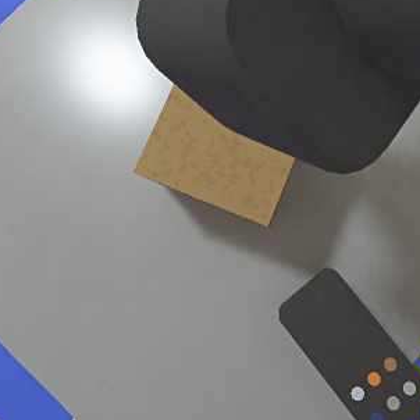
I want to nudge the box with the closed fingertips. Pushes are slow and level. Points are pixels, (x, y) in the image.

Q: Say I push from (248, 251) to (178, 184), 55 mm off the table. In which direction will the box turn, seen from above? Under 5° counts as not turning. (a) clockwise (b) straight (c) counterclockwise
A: a
